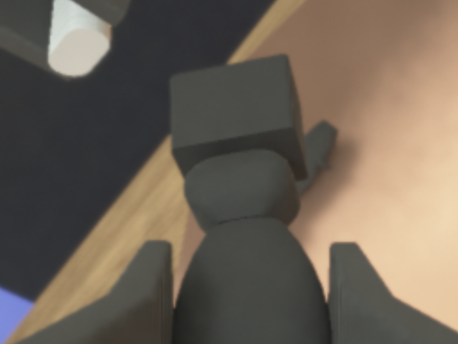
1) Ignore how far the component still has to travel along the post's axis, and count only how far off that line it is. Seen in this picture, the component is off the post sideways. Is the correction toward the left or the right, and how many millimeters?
Toward the left, 28 mm
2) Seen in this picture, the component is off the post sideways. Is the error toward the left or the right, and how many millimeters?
Toward the right, 28 mm
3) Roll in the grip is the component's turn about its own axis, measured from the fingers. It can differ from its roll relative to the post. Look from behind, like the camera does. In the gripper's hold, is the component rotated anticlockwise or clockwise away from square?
It's rotated anticlockwise by 13 degrees.
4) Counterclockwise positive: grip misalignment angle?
+13°
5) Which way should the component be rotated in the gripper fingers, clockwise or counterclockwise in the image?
Clockwise
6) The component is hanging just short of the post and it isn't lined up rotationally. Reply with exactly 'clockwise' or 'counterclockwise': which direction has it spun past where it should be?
clockwise
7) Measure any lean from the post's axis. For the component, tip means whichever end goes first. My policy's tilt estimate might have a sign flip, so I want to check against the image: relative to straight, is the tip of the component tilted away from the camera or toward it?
The tip is tilted away from the camera.
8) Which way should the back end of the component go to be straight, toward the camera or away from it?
Away from the camera, by 8°.
